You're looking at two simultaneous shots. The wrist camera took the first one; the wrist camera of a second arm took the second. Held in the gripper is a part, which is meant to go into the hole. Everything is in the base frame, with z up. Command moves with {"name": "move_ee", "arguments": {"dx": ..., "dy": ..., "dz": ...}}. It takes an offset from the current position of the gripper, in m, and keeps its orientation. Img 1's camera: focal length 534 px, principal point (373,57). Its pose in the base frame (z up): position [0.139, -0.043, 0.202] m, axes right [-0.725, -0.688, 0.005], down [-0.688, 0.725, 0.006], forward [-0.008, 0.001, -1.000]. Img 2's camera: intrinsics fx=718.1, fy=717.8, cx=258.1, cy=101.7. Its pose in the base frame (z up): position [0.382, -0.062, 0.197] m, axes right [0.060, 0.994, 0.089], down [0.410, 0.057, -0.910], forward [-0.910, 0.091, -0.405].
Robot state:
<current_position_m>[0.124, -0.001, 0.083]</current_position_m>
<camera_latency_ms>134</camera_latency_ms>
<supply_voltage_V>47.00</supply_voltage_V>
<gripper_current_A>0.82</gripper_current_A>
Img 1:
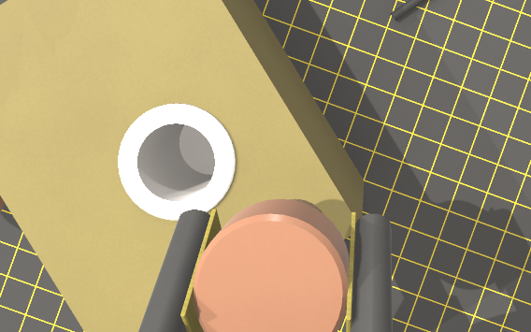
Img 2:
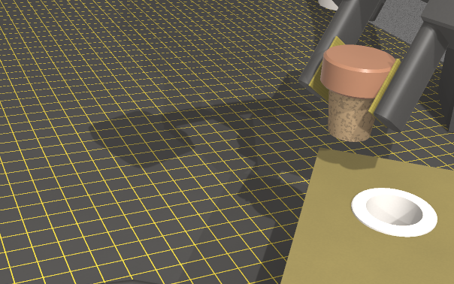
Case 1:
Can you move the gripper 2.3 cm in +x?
{"name": "move_ee", "arguments": {"dx": 0.023, "dy": 0.000, "dz": 0.000}}
